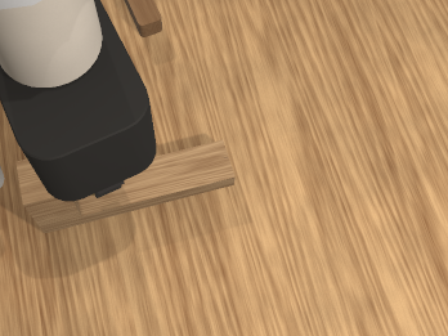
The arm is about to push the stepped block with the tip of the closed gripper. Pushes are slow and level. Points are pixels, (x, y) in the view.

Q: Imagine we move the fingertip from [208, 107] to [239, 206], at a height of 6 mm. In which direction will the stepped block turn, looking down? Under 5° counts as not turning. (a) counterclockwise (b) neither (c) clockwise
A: c
